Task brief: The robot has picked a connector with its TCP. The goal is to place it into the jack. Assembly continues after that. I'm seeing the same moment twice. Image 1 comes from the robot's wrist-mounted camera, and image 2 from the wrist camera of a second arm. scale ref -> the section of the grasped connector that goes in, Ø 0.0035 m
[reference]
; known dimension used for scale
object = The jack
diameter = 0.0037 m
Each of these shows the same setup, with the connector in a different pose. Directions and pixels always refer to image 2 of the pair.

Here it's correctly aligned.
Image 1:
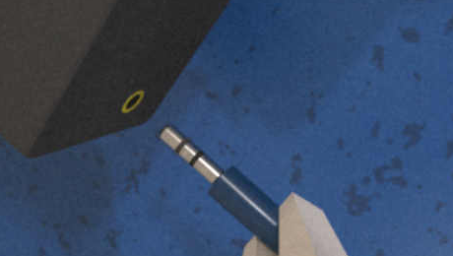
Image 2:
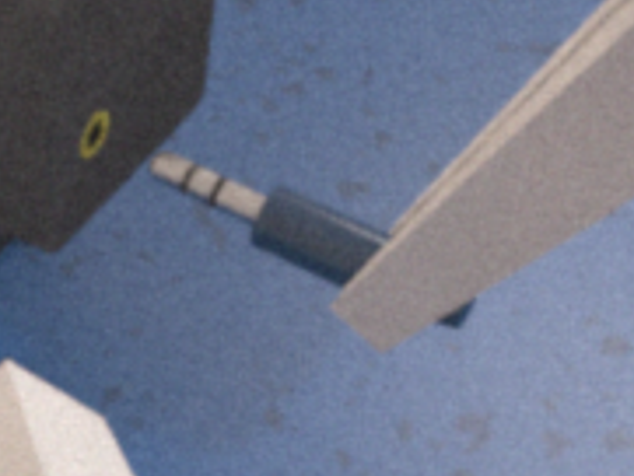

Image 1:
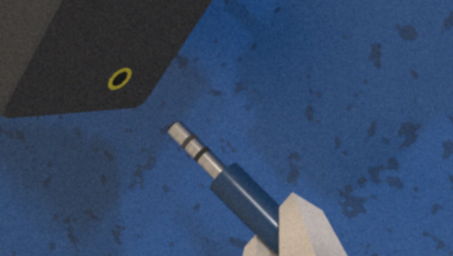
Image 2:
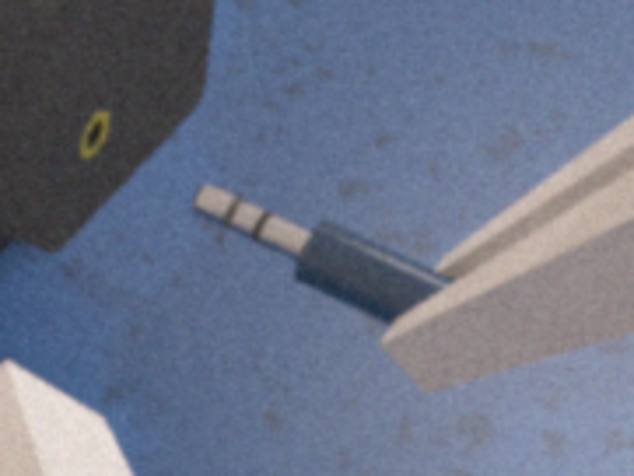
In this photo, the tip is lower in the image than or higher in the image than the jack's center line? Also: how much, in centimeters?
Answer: Lower, 0.14 cm
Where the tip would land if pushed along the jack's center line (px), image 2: (93, 147)

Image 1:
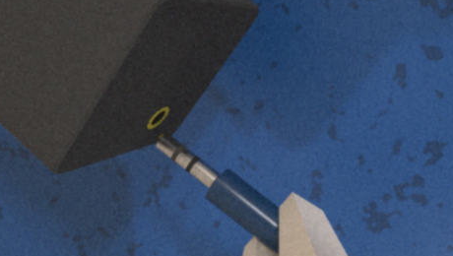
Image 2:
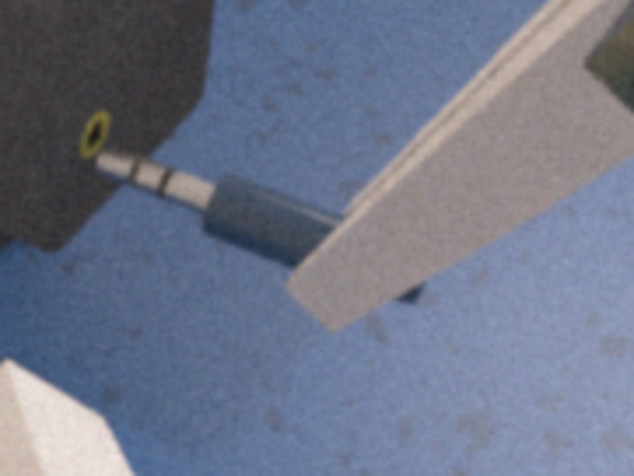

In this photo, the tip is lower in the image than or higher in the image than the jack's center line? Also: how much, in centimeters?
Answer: Lower, 0.20 cm
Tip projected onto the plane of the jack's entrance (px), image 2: (80, 147)

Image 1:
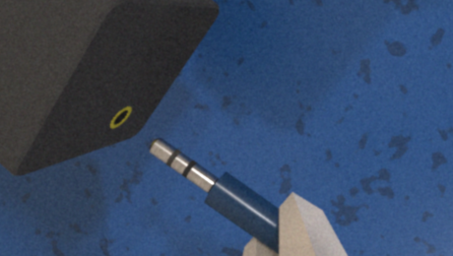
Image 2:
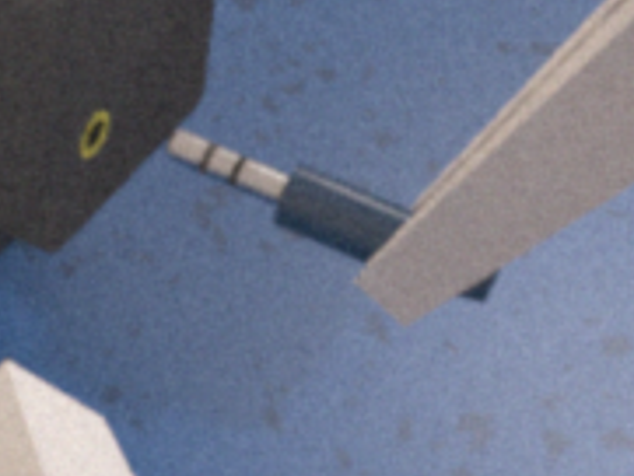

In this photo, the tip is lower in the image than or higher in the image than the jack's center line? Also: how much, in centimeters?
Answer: Higher, 0.27 cm
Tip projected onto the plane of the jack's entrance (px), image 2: (103, 111)

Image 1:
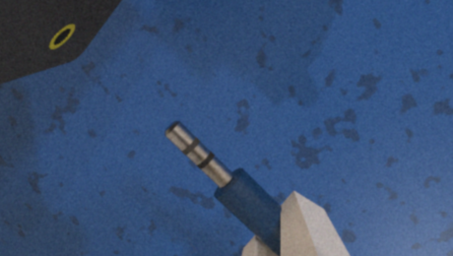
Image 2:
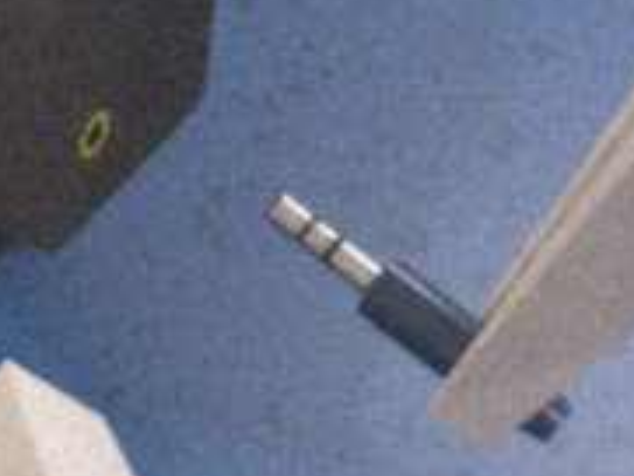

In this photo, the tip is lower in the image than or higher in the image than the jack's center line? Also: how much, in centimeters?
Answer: Higher, 0.13 cm
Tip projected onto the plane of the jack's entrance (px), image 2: (102, 124)
